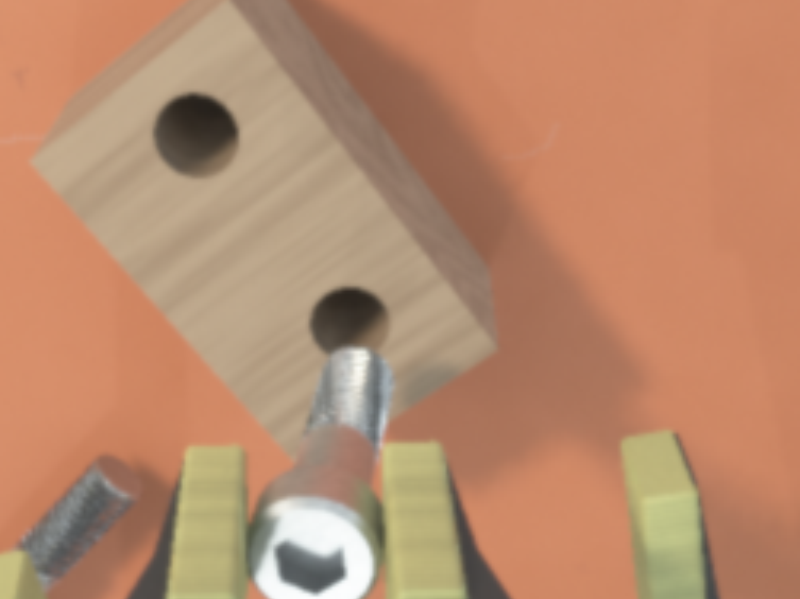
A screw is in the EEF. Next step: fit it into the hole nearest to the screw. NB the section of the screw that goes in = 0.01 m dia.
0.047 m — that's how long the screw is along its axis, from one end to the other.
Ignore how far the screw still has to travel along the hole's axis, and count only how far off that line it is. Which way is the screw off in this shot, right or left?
It's off to the right.
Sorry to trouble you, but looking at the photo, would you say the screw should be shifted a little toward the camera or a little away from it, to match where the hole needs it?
toward
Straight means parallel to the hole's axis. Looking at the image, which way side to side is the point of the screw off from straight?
Right
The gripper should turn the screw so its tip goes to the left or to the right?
So the tip goes to the left.
